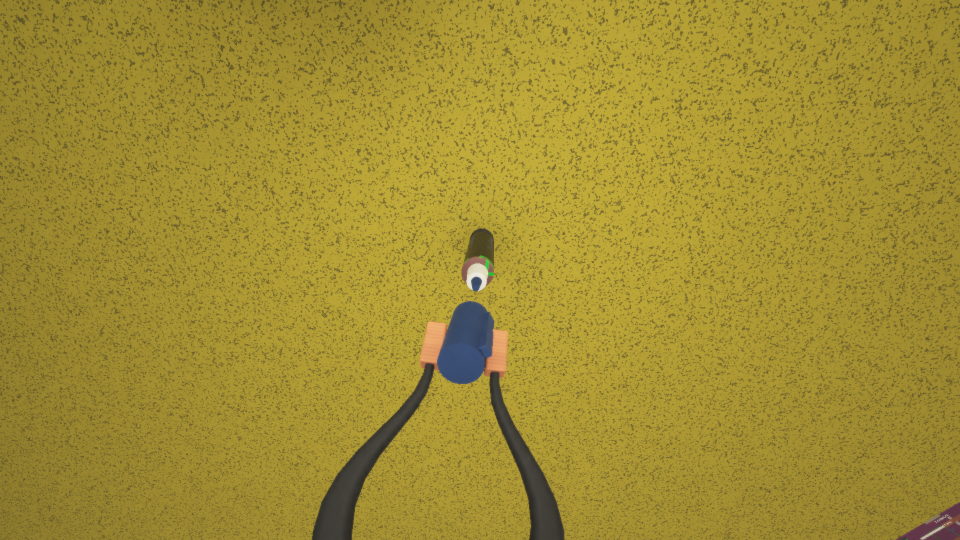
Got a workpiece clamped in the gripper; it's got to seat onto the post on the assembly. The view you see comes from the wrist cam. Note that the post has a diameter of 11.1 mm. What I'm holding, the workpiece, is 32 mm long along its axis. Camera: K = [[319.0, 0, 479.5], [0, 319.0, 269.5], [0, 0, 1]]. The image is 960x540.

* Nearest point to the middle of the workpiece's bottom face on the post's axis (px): (472, 312)
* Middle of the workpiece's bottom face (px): (470, 317)
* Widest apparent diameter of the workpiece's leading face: 37 px
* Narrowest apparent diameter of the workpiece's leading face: 33 px
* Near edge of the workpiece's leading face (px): (473, 301)
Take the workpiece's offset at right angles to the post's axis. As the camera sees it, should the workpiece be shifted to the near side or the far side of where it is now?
the near side
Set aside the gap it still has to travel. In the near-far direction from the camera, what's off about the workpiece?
It's too far from the camera.
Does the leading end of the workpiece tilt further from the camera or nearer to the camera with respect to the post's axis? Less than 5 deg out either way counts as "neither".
neither
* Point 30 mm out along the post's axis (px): (471, 318)
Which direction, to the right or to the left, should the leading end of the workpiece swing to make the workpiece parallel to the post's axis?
Left
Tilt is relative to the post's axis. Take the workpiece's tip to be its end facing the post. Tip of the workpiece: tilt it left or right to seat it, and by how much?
Left by 2°
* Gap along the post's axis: 25 mm
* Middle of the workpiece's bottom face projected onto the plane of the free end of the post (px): (474, 292)
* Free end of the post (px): (475, 288)
